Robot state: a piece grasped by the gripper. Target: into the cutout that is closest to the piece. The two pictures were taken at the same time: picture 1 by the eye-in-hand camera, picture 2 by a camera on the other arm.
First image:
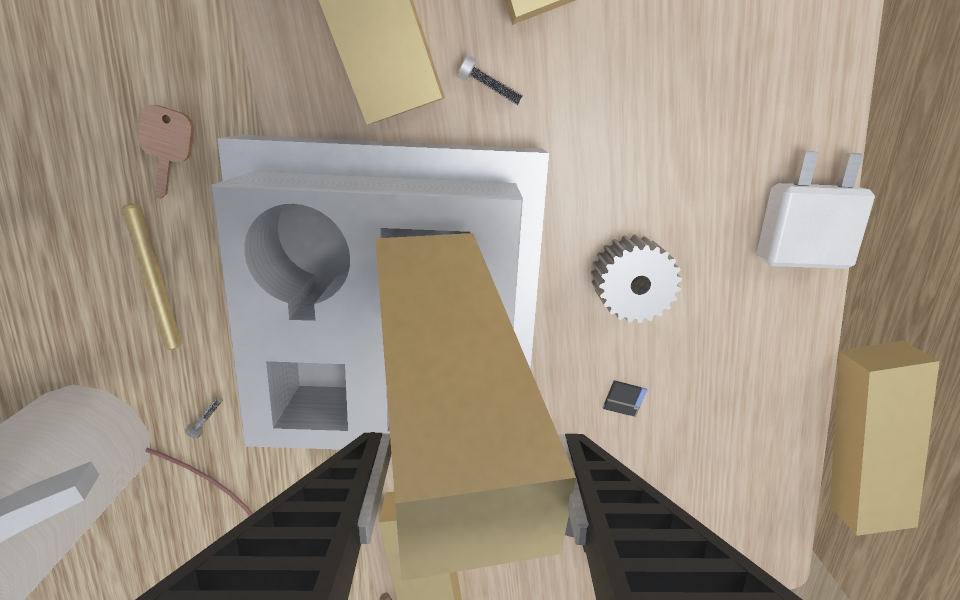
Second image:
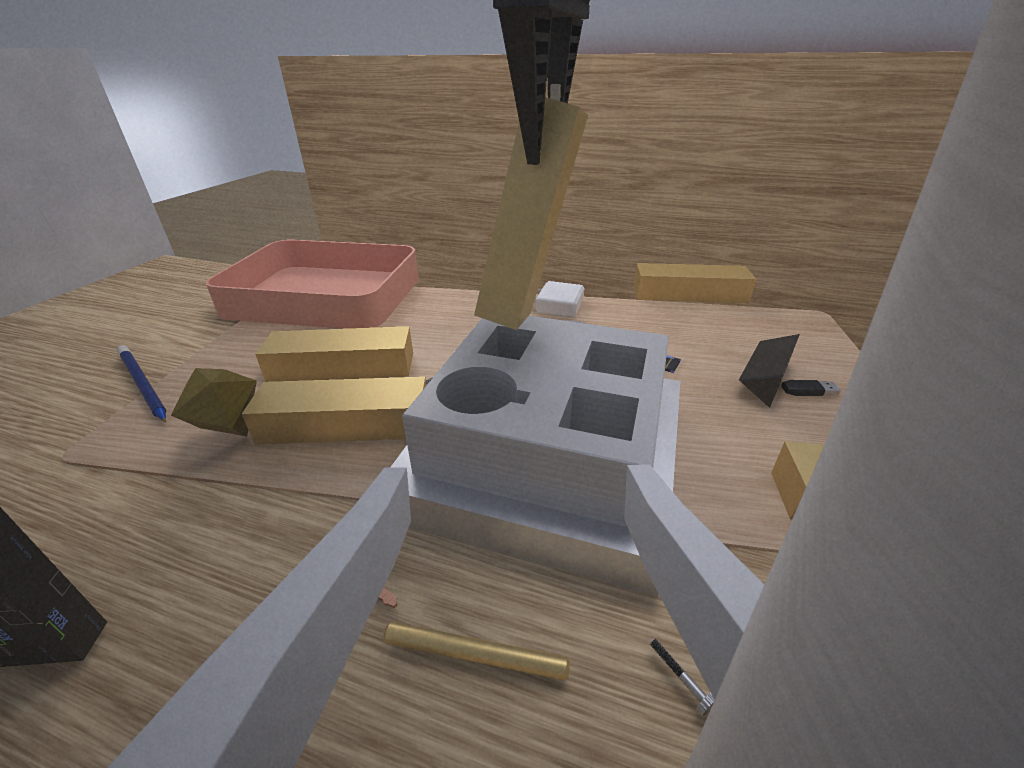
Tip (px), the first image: (425,266)
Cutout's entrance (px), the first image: (425,261)
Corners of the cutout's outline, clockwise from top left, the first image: (380,227), (470,231), (468,293), (381,289)
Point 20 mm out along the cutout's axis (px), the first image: (420,276)
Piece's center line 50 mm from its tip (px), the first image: (443,346)
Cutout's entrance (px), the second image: (507,341)
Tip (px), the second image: (503,314)
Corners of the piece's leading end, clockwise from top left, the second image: (473,315), (492,300), (530,313), (516,330)
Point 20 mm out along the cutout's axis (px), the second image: (507,312)
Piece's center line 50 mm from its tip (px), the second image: (525,231)
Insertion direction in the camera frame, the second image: [0.01, 0.82, 0.57]
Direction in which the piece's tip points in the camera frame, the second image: [-0.25, 0.86, 0.45]
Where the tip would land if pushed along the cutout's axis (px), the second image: (504,339)
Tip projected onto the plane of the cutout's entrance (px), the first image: (429,254)
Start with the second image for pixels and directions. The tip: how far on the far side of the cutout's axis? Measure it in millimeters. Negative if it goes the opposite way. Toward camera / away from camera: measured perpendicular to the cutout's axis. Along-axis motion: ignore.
2.7
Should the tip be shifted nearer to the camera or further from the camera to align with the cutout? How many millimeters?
Nearer, 2.7 mm
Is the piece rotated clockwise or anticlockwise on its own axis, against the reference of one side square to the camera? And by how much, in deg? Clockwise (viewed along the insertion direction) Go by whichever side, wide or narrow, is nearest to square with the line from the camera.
Clockwise, 11.3°
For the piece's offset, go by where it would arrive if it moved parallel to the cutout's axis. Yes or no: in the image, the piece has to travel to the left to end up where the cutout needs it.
No
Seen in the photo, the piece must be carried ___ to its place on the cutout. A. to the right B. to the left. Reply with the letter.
A
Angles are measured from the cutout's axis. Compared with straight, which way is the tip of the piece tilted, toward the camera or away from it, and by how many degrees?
Toward the camera, 7.0°
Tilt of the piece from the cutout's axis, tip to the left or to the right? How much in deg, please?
Left, 15.1°
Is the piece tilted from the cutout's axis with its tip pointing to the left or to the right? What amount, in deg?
Left, 15.1°
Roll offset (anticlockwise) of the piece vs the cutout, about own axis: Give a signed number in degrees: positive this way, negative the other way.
1.9
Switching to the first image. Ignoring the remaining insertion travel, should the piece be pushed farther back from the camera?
Yes.
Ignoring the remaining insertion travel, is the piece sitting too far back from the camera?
No.
